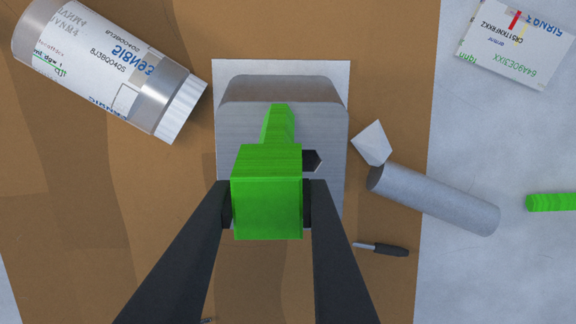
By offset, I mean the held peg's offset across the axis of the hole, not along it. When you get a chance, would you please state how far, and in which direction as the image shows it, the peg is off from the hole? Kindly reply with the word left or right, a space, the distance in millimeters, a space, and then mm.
left 11.6 mm

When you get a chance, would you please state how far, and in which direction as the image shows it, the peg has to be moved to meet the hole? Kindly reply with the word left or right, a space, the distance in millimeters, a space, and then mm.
right 11.6 mm

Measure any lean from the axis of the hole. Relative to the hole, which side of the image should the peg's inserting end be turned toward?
Left

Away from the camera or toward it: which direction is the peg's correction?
Away from the camera.

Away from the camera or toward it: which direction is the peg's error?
Toward the camera.
